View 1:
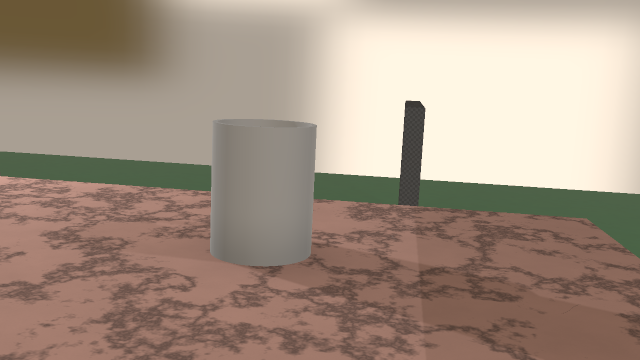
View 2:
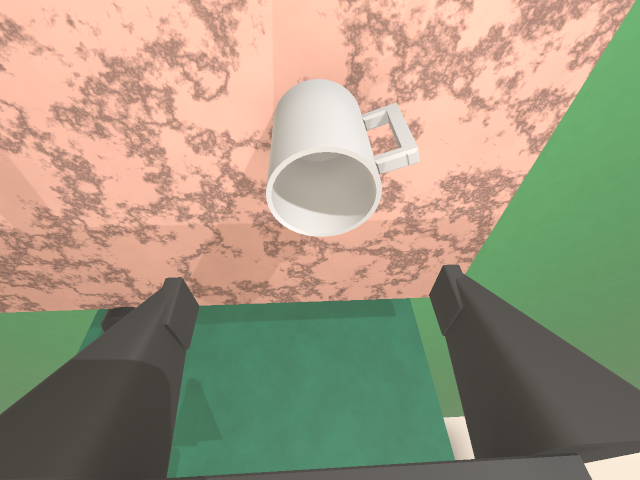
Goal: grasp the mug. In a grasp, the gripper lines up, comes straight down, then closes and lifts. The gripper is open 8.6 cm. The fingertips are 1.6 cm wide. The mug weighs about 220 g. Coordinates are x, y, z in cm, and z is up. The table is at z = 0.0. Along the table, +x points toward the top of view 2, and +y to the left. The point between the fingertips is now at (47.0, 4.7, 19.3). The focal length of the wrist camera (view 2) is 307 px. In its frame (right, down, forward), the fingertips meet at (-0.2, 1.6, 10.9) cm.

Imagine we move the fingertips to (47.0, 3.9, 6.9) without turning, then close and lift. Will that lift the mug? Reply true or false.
false

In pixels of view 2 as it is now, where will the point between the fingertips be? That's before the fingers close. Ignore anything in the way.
(319, 118)

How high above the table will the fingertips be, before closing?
6.9 cm

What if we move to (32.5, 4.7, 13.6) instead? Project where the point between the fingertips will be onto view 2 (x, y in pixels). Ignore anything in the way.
(314, 325)

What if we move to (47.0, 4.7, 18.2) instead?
(313, 262)

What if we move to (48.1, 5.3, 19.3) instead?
(296, 268)

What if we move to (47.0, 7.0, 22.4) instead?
(237, 382)

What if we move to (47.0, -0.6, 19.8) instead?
(466, 292)

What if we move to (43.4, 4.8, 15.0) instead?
(309, 256)
